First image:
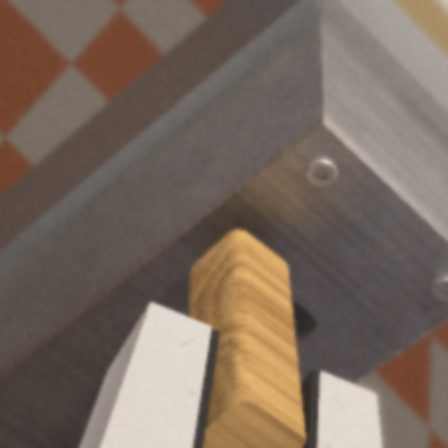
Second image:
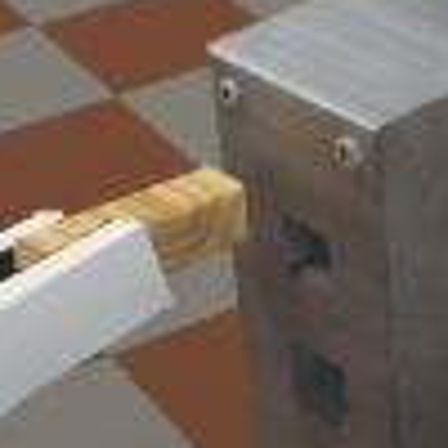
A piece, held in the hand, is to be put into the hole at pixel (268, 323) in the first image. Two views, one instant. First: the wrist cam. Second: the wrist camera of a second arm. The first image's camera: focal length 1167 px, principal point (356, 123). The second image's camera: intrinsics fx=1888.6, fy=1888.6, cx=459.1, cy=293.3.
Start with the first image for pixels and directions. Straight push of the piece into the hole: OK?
No. Swing the piece's rear end 3.7 degrees to the left and 3.8 degrees further from the camera, pivoting on its tip. Turn it 2.8 degrees clockwise, as seen from its rear end. Shift the piece 4.3 mm to the right and 12.7 mm further from the camera. Then slide it straight in.
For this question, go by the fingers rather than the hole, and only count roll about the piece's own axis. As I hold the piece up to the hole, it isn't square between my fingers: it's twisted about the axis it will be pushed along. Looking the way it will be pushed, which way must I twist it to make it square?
Counterclockwise
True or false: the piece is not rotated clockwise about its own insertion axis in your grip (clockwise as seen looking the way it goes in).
False
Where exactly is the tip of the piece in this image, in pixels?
(239, 271)
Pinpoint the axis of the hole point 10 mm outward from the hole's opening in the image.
(267, 372)
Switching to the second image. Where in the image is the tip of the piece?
(225, 205)
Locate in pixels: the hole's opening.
(307, 256)
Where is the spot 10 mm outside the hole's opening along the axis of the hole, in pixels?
(254, 283)
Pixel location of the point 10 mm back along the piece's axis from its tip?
(170, 226)
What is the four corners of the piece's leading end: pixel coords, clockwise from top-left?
(202, 164), (244, 184), (248, 246), (206, 224)
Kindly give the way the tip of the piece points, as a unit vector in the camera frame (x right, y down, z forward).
[0.71, -0.33, 0.62]
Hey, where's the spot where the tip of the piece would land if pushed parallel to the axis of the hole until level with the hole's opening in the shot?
(251, 191)
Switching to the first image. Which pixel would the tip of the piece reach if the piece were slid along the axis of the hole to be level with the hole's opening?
(240, 247)
